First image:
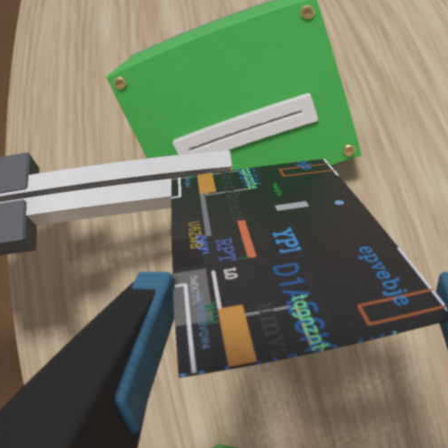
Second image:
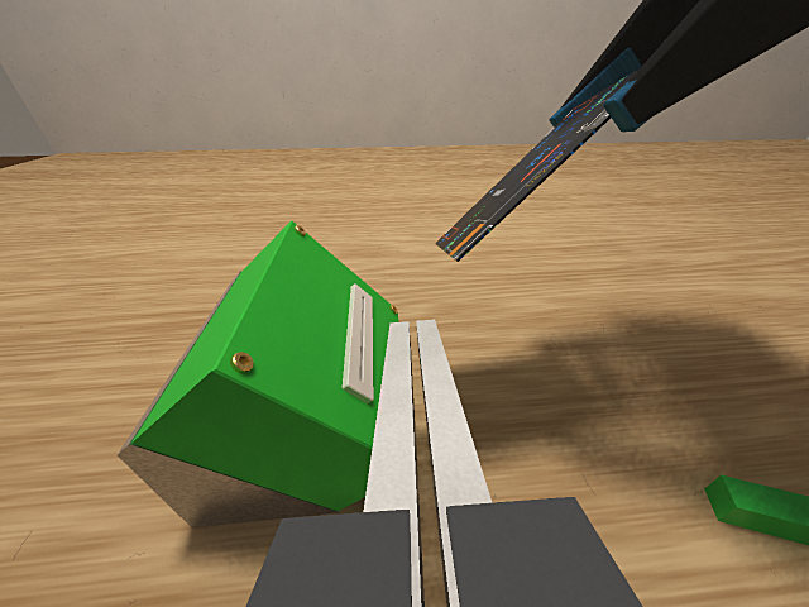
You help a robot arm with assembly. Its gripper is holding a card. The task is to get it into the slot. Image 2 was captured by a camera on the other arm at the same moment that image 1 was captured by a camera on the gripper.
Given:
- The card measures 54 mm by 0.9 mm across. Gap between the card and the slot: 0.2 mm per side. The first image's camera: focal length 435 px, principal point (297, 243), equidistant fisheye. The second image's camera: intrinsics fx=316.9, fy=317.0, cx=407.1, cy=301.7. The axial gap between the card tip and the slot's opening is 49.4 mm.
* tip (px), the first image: (249, 168)
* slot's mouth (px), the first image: (244, 130)
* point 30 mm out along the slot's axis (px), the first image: (241, 159)
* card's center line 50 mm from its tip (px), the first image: (281, 245)
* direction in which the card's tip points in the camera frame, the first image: [-0.25, -0.52, 0.81]
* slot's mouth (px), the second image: (362, 331)
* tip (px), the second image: (444, 250)
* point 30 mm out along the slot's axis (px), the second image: (414, 292)
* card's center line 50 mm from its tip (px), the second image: (542, 156)
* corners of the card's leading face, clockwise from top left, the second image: (435, 243), (455, 259), (456, 261), (436, 245)
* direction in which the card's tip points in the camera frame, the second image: [-0.72, 0.68, 0.16]
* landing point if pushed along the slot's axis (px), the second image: (356, 319)
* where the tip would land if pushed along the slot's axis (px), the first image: (252, 119)
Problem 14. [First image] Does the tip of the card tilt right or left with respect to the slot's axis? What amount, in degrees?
left, 10°
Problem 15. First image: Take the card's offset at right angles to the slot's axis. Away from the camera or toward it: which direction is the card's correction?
Away from the camera.
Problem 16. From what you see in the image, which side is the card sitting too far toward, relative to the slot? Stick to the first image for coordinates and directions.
The right
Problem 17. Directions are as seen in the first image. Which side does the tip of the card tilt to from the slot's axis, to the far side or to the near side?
far side
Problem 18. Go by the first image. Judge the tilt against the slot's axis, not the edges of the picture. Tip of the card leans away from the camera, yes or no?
Yes
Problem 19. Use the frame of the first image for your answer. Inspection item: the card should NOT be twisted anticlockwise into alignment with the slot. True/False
False
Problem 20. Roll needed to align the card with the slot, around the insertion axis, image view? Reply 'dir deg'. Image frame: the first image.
ccw 17
